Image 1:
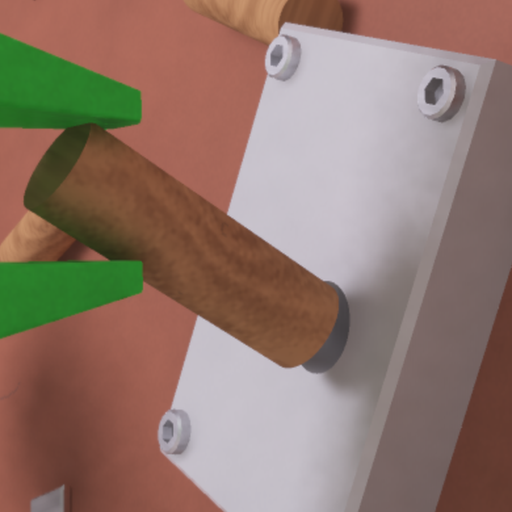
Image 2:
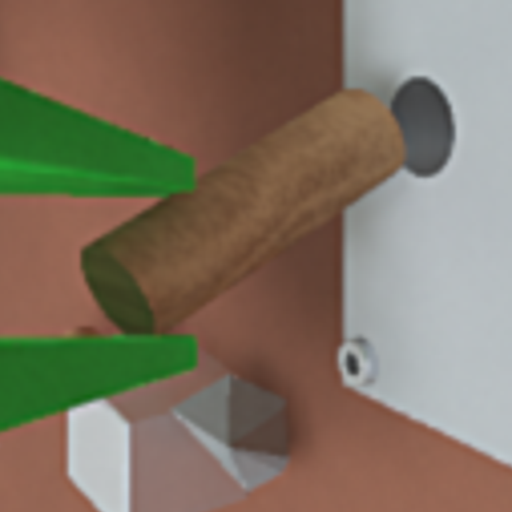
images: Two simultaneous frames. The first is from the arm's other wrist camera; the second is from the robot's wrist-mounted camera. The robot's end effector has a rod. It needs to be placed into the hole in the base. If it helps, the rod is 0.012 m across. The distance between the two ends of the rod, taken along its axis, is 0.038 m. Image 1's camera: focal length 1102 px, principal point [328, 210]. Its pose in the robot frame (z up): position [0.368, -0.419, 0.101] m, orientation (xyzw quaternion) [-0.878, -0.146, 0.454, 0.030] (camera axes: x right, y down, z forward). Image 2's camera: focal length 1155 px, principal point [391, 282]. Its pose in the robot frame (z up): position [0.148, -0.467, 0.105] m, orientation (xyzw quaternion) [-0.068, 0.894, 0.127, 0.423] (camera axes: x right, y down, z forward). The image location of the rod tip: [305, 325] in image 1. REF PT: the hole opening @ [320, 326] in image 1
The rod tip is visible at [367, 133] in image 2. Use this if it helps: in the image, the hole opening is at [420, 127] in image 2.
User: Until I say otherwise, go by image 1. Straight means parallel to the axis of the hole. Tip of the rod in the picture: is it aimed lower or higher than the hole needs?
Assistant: lower
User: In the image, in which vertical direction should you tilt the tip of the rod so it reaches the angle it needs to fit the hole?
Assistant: Up
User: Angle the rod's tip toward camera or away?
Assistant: away
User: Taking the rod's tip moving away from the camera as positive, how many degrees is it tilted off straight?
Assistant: -2°
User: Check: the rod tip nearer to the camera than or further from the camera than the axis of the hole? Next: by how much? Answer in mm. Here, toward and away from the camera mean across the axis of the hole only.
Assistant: Nearer, 3.8 mm
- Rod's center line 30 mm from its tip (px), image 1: [116, 201]
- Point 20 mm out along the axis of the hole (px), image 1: [190, 306]
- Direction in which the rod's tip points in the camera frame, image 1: [0.70, 0.52, 0.49]
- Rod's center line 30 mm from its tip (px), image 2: [178, 255]
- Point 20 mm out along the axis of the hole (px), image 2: [283, 143]
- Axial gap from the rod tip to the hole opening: 5.3 mm
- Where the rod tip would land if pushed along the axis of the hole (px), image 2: [401, 129]
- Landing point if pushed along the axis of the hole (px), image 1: [337, 330]
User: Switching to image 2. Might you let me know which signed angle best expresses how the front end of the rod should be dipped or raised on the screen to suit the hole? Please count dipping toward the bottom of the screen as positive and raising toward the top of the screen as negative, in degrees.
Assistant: +20°
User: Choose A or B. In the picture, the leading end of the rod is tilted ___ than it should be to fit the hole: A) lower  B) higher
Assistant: B
